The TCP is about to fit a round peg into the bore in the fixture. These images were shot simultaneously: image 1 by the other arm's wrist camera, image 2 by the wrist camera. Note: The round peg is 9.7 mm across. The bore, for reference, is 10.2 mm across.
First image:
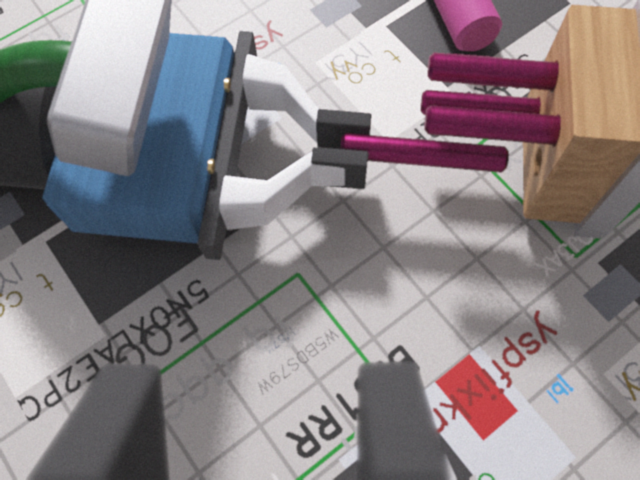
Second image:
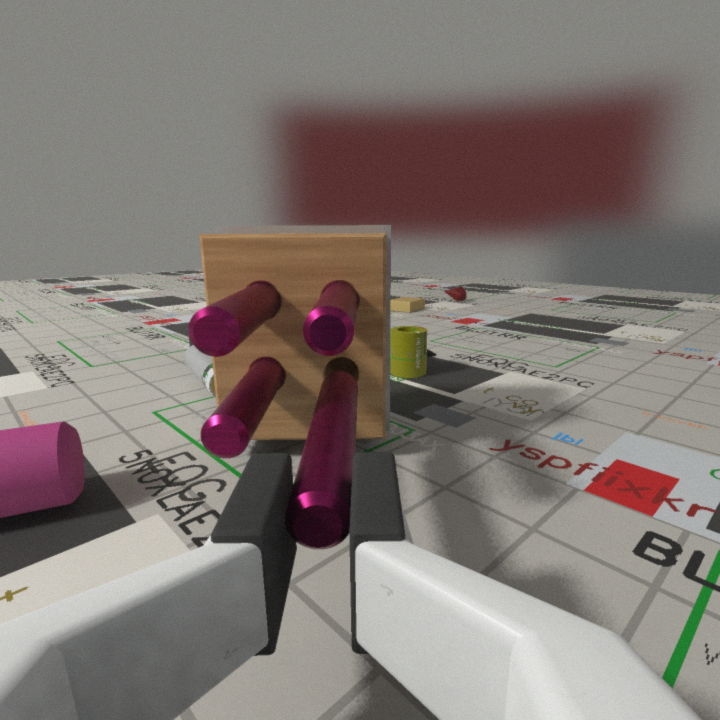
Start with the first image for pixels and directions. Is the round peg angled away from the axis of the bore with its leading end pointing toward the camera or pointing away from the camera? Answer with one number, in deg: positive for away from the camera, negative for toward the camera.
0
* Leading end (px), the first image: [506, 159]
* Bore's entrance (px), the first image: [537, 162]
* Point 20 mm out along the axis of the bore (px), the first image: [481, 157]
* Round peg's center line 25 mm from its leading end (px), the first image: [437, 153]
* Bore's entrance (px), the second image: [341, 374]
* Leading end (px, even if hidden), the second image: [339, 386]
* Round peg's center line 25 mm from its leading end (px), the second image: [333, 425]
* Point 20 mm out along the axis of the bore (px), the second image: [337, 398]
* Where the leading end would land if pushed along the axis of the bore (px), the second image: [341, 374]
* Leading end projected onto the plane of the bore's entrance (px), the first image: [537, 162]
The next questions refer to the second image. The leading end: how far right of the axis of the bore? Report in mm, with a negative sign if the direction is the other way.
0.1
